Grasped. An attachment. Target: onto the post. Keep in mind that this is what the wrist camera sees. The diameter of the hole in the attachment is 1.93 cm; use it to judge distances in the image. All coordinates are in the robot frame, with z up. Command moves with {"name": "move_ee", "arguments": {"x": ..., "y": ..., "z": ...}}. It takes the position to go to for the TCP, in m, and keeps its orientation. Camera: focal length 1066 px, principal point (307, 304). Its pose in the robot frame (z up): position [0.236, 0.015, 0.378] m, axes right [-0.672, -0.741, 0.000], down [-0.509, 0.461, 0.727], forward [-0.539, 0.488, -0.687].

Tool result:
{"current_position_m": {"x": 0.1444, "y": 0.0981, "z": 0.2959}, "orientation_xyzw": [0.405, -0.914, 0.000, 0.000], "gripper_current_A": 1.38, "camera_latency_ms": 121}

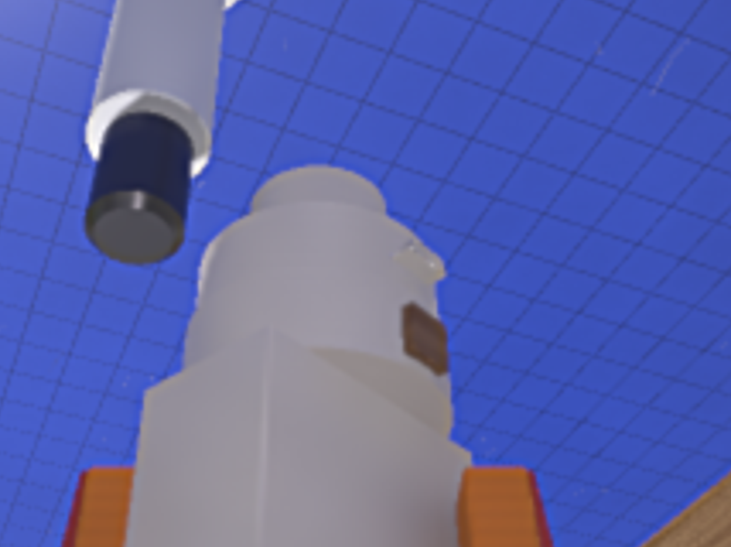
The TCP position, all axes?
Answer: {"x": 0.1444, "y": 0.0981, "z": 0.2959}
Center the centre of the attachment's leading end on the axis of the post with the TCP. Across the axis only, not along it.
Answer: {"name": "move_ee", "arguments": {"x": 0.1590, "y": 0.1284, "z": 0.2959}}
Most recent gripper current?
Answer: 1.38 A
